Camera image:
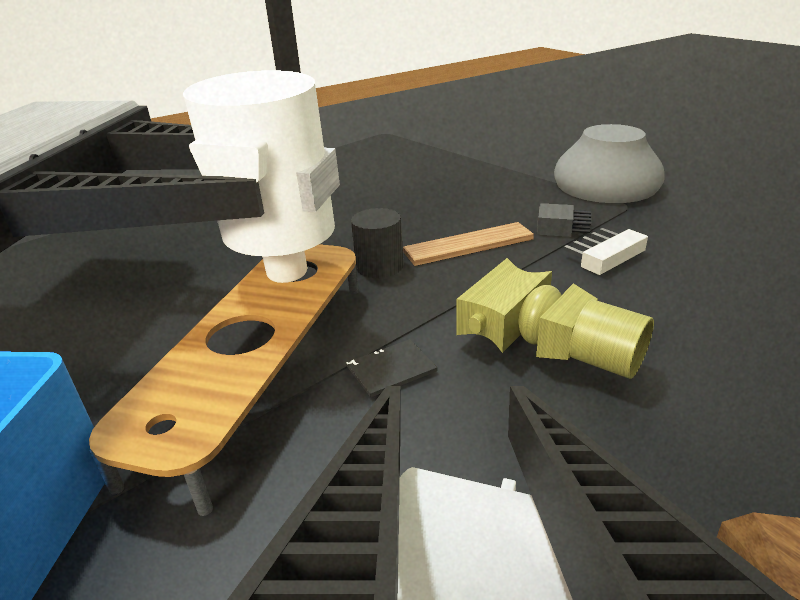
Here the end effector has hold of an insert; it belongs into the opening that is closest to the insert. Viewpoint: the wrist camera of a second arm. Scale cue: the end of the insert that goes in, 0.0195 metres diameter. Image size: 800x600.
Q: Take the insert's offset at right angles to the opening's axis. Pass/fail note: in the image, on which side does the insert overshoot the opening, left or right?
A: Left

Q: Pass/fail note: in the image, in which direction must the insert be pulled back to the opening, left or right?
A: Right

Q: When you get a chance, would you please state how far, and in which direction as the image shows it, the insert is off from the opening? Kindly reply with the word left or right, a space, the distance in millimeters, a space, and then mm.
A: left 4 mm

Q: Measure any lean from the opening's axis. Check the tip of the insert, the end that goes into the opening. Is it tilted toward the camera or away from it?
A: Away from it
